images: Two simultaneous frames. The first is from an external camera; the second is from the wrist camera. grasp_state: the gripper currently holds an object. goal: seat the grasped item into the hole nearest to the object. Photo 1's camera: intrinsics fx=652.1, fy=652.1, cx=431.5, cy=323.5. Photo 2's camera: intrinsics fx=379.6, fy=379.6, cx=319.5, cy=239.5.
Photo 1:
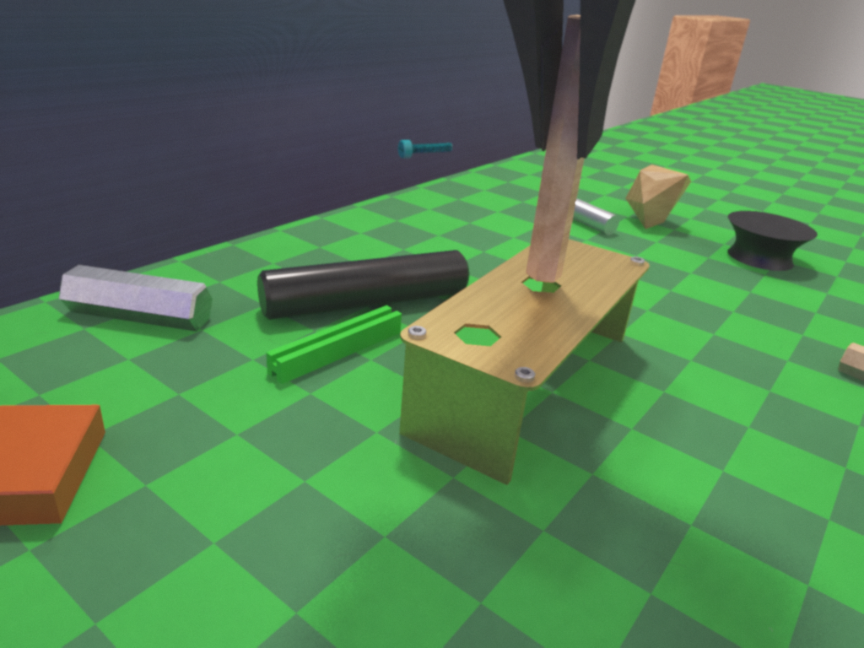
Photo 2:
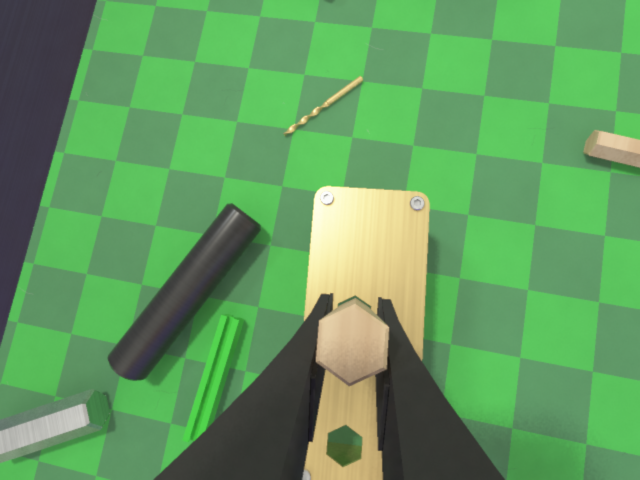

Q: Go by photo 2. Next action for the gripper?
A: It's lined up and straight, so guide it straight in.
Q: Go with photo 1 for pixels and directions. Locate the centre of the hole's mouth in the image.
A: [541, 283]
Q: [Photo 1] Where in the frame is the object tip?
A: [543, 276]
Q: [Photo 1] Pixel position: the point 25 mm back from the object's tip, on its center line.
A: [554, 216]
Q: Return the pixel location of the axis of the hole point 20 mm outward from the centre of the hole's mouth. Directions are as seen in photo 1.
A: [549, 237]
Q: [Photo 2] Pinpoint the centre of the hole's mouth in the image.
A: [353, 314]
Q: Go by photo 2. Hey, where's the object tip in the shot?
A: [354, 315]
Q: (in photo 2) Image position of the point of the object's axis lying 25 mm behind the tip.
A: [354, 319]
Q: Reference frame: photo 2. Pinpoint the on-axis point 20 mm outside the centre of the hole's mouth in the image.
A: [353, 317]
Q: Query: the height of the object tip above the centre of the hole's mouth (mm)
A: 3.6
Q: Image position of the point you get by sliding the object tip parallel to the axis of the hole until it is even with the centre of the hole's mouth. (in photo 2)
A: [354, 314]
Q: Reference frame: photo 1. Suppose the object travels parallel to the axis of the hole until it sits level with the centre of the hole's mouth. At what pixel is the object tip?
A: [541, 284]
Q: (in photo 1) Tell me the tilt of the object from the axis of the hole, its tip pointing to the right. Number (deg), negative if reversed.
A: 0
